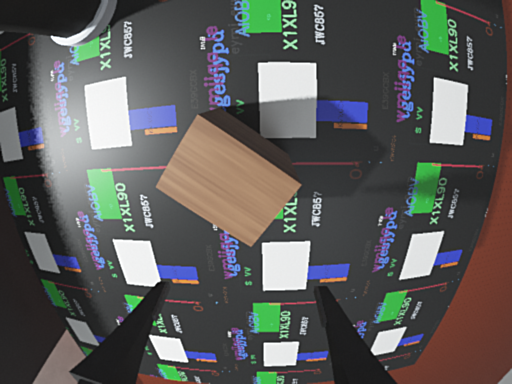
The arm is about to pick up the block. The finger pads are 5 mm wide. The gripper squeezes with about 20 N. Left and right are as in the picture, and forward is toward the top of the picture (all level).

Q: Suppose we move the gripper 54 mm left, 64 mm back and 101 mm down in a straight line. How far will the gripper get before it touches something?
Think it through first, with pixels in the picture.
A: Path of the gripper's tip: [240, 289] to [197, 266]
Height above the table: 141 mm to 40 mm
Nothing is in the way.
Answer: All the way
